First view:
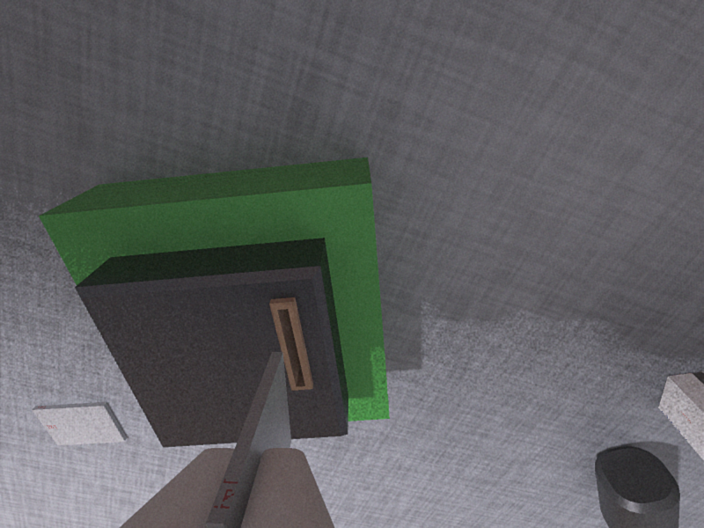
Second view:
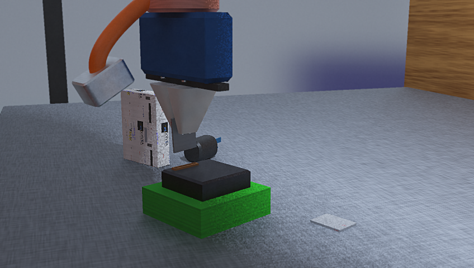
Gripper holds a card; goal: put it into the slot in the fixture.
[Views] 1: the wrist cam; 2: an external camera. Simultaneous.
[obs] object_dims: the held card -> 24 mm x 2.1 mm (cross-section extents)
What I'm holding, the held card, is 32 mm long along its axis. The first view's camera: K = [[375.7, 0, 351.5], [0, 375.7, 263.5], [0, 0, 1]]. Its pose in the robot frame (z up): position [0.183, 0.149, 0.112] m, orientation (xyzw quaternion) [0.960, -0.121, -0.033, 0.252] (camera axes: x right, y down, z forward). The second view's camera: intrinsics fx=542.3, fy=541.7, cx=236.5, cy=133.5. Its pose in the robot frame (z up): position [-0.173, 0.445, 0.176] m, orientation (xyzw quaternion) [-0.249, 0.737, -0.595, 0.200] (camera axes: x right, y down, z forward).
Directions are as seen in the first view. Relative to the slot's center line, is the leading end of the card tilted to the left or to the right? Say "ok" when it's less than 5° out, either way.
ok
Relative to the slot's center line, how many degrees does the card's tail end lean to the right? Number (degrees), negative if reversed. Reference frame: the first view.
-4
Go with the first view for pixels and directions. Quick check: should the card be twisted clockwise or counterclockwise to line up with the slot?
counterclockwise
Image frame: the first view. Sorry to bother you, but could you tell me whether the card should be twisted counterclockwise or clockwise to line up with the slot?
Counterclockwise
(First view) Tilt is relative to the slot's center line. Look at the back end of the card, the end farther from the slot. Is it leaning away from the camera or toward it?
Toward it
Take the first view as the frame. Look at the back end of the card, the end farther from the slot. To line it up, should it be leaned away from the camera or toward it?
Away
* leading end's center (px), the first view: (282, 399)
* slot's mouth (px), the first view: (292, 350)
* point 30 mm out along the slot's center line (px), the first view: (267, 473)
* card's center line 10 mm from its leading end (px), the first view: (270, 439)
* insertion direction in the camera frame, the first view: [0.00, -0.49, 0.87]
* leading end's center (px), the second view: (185, 149)
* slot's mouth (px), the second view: (185, 165)
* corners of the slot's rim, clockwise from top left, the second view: (173, 167), (194, 162), (196, 163), (175, 167)
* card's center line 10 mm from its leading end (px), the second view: (184, 139)
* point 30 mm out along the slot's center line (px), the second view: (184, 133)
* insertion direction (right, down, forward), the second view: [0.00, 0.98, 0.21]
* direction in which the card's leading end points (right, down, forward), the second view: [0.04, 0.95, 0.30]
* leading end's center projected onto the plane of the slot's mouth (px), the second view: (185, 165)
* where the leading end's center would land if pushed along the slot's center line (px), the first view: (292, 350)
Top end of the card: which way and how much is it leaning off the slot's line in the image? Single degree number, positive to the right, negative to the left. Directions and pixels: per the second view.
-3°
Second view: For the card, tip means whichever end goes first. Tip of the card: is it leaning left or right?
Right.
